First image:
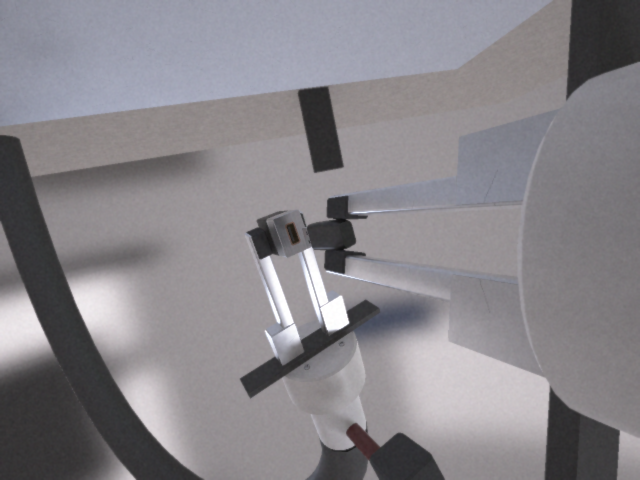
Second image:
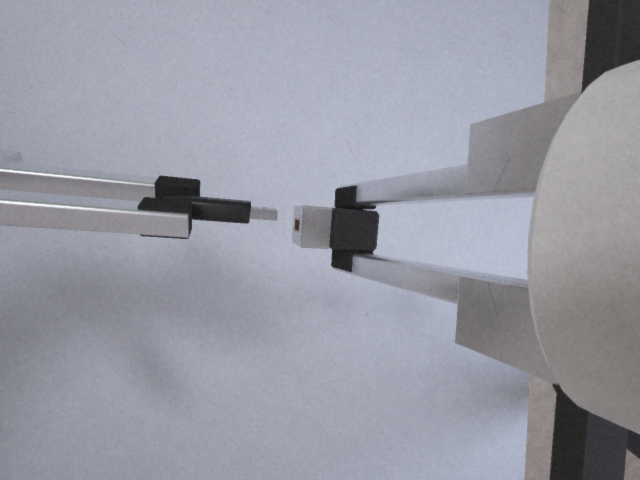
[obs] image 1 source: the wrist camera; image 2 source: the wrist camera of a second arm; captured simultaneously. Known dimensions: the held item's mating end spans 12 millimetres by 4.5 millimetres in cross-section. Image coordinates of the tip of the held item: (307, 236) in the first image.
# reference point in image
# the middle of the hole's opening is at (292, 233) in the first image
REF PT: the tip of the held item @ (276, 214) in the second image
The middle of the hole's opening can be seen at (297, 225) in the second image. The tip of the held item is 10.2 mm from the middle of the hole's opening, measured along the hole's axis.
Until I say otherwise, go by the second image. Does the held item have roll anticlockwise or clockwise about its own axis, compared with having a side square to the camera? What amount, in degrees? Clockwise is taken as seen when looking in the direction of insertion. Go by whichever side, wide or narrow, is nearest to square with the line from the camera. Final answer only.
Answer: 6° clockwise

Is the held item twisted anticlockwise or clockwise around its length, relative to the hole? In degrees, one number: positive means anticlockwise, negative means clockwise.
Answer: -5

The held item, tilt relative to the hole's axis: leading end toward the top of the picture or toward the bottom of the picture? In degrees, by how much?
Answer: 1° down

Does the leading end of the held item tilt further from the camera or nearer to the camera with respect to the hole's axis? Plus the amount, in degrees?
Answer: 4° nearer

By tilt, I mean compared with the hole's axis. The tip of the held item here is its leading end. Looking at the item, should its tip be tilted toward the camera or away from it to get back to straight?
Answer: away

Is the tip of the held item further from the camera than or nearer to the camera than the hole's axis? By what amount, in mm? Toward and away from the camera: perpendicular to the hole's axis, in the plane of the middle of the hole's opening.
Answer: 3.6 mm nearer

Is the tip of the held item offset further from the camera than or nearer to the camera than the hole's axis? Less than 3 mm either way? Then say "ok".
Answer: nearer

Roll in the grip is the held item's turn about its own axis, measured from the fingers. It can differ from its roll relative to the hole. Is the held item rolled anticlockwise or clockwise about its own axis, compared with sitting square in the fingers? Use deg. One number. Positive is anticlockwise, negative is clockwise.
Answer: 18

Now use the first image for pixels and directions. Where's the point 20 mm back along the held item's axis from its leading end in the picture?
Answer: (322, 235)

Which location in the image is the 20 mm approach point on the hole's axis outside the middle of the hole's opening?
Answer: (306, 234)

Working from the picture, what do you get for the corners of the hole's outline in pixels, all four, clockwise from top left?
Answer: (285, 225), (293, 222), (299, 241), (292, 244)

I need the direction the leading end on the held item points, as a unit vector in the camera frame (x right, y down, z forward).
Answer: [-0.44, 0.02, 0.90]

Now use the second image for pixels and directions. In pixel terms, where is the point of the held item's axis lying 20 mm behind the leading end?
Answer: (231, 210)

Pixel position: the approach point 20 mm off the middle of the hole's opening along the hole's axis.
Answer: (254, 222)

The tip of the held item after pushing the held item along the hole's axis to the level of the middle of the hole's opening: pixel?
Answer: (298, 215)

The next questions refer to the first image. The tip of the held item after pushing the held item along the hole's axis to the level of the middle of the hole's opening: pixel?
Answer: (300, 236)

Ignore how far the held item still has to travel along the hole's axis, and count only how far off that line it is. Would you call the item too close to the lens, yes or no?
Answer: No

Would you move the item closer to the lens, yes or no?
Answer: Yes

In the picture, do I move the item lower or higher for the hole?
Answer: Move it higher in the picture.

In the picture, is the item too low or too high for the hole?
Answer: It's too low in the picture.
